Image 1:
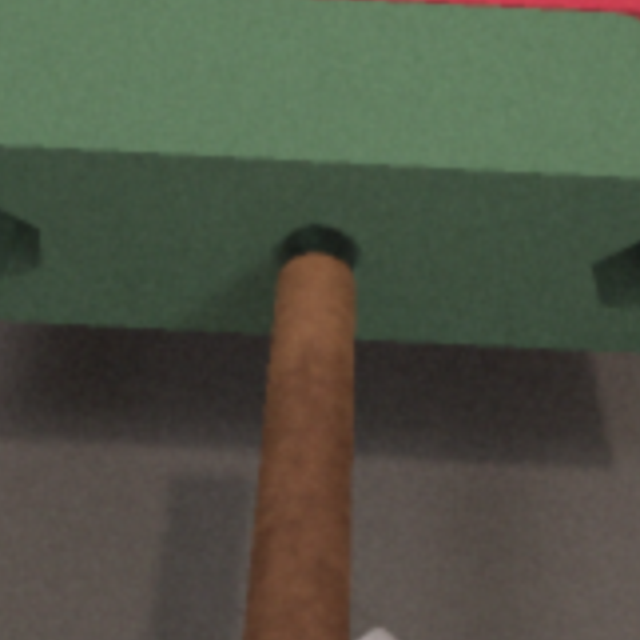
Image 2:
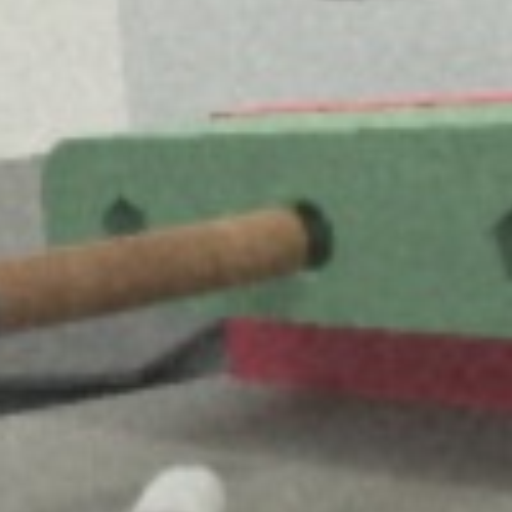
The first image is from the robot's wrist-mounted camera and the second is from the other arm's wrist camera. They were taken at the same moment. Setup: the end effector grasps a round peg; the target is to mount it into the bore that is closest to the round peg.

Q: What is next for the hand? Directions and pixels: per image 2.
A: It's lined up and straight, so guide it straight in.
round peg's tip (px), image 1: (316, 285)
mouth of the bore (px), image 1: (317, 262)
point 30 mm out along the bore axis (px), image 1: (307, 464)
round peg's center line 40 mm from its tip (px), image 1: (299, 592)
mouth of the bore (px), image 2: (304, 239)
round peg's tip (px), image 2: (283, 242)
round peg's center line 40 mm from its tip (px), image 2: (54, 287)
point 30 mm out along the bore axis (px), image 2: (141, 272)
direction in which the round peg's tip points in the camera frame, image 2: [0.80, -0.04, 0.60]
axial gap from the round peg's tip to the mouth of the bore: 4 mm
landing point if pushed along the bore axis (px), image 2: (304, 238)
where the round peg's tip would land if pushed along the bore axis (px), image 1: (317, 261)

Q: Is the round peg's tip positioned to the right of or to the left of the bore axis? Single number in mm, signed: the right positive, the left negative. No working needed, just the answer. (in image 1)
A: 0

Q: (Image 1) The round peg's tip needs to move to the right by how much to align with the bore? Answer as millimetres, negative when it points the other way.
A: 0
